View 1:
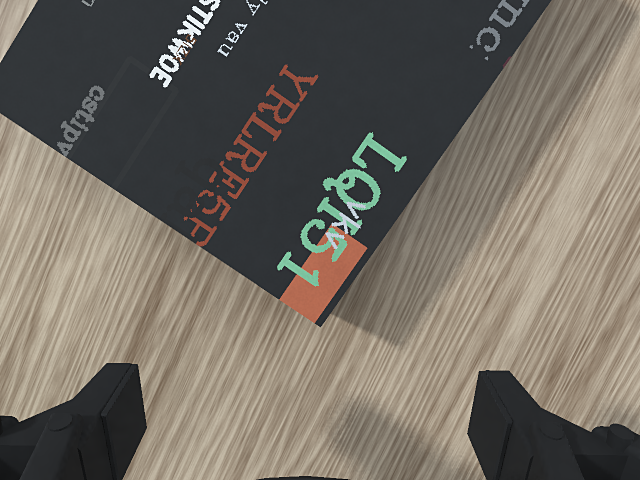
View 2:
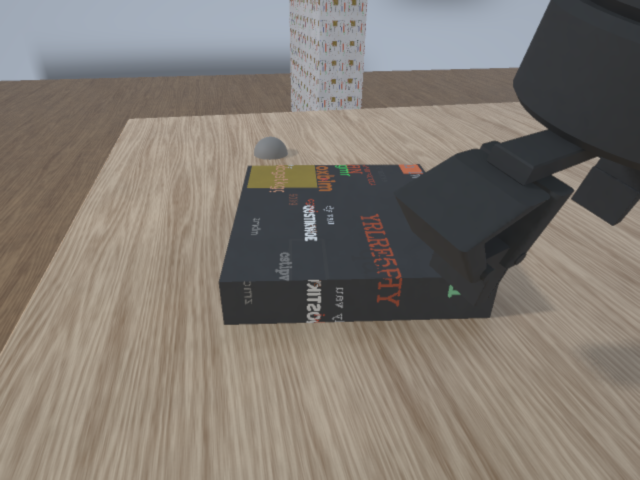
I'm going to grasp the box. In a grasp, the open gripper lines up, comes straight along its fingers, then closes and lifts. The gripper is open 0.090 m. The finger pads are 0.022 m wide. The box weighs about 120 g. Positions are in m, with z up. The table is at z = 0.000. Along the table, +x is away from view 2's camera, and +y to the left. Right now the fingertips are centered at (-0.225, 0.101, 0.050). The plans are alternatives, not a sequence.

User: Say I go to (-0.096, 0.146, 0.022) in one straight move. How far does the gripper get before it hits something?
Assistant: About 0.113 m

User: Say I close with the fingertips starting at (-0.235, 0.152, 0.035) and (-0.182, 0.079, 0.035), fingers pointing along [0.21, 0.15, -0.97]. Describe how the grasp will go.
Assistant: The fingers miss it, and close on air.

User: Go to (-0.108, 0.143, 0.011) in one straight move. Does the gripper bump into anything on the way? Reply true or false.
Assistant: true

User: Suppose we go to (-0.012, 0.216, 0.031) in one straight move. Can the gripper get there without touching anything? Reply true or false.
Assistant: true

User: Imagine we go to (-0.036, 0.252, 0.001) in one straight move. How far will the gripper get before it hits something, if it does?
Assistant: About 0.115 m
